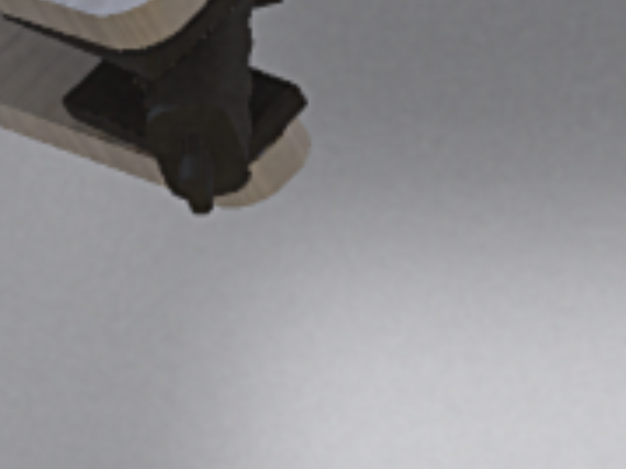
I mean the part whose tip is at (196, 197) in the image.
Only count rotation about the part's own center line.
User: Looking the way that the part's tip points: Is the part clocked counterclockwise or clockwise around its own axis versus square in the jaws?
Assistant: Counterclockwise

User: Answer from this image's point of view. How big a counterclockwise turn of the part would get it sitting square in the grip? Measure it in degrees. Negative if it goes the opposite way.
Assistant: 9

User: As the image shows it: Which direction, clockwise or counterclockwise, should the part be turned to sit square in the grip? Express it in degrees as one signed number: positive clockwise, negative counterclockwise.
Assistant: -9
